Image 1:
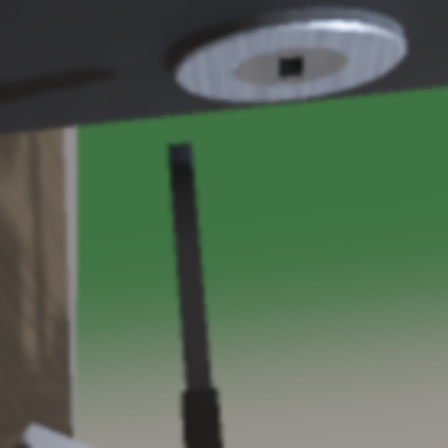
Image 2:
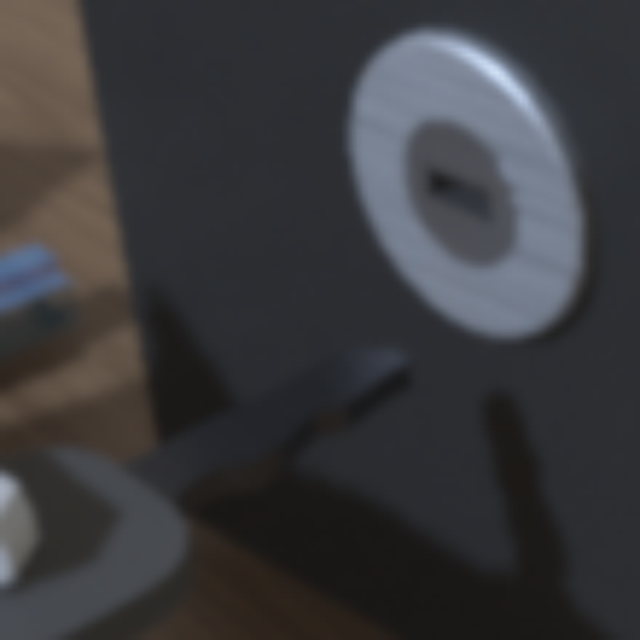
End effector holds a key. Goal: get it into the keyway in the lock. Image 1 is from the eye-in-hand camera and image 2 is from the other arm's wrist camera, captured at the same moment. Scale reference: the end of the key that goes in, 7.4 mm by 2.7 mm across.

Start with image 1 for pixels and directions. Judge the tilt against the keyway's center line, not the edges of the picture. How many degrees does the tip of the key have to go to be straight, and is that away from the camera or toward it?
4°, toward the camera
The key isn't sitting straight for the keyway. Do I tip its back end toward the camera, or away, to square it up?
Away
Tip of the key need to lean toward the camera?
Yes
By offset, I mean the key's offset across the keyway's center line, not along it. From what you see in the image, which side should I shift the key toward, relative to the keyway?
The right
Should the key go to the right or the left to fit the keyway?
It should go to the right.
